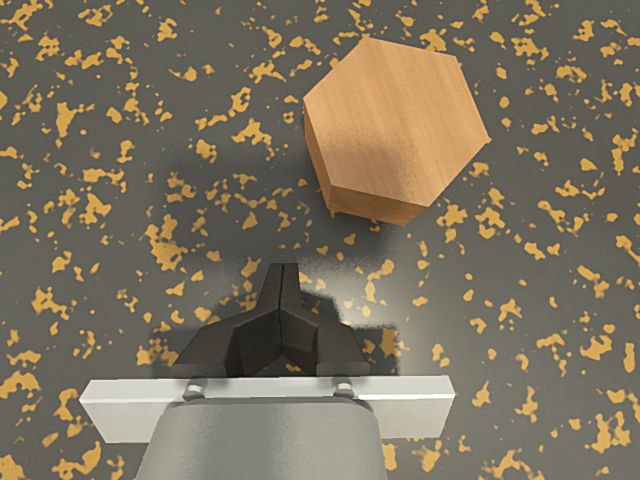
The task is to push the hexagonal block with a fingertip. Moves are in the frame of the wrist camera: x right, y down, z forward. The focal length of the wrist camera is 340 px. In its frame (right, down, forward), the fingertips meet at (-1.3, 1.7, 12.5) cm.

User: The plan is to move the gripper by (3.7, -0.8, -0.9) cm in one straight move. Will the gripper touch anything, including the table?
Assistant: No

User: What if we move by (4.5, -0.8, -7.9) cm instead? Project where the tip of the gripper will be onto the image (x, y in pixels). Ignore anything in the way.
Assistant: (562, 312)

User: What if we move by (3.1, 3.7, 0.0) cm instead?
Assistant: (369, 389)
